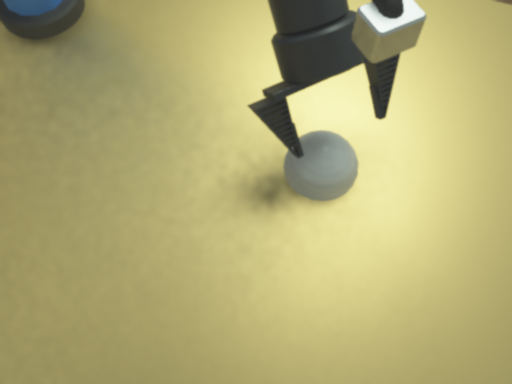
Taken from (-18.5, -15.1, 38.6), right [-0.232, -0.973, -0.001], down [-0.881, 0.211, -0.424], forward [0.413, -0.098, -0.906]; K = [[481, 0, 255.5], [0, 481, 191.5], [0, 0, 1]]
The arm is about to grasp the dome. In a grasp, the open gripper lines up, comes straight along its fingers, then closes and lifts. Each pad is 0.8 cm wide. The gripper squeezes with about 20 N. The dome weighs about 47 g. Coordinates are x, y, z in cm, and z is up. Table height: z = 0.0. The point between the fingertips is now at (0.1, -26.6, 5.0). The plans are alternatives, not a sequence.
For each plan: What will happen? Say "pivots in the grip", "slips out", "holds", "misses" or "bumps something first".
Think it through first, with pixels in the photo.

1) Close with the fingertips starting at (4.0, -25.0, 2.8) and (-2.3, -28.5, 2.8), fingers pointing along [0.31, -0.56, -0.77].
Open fingertips: (306, 115) and (367, 169)
Their height above the table: 2.8 cm
Way in: clear.
The fingers overlap it by 1.0 cm from their tips.
They meet a corner or a slope.
That's too steep for friction to hold.
Answer: slips out

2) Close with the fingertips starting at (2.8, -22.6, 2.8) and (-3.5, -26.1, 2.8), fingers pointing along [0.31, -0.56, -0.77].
Open fingertips: (283, 132) and (343, 187)
Their height above the table: 2.8 cm
Way in: clear.
The fingers overlap it by 0.4 cm from their tips.
They meet a corner or a slope.
That's too steep for friction to hold.
Answer: slips out

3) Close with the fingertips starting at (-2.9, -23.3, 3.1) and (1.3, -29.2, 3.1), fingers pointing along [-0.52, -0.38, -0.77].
Open fingertips: (309, 187) and (361, 130)
Their height above the table: 3.1 cm
Way in: clear.
The fingers overlap it by 0.6 cm from their tips.
They meet a corner or a slope.
That's too steep for friction to hold.
Answer: slips out

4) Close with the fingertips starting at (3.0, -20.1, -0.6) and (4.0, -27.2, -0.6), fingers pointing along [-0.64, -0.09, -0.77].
Open fingertips: (254, 156) and (325, 131)
Their height above the table: -0.6 cm
Way in: a finger hits the table at (325, 119).
Answer: bumps something first

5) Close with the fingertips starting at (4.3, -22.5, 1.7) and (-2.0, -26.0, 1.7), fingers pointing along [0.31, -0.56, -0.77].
Open fingertips: (277, 125) and (335, 178)
Their height above the table: 1.7 cm
Way in: a finger hits the dome at (330, 182).
Answer: bumps something first

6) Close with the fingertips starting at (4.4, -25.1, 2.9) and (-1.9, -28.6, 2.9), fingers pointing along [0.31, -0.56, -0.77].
Open fingertips: (306, 112) and (366, 165)
Their height above the table: 2.9 cm
Way in: clear.
The fingers overlap it by 0.8 cm from their tips.
They meet a corner or a slope.
That's too steep for friction to hold.
Answer: slips out

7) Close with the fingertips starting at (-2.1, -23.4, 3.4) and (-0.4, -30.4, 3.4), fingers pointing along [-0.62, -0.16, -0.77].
Open fingertips: (308, 177) and (382, 141)
Their height above the table: 3.4 cm
Way in: clear.
Between the pads: nothing. They close 0.1 cm to the side of it.
Answer: misses

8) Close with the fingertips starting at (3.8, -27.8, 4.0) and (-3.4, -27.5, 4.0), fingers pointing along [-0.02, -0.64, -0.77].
Open fingertips: (338, 104) and (362, 177)
Their height above the table: 4.0 cm
Way in: clear.
Between the pads: nothing. They close 0.9 cm to the side of it.
Answer: misses
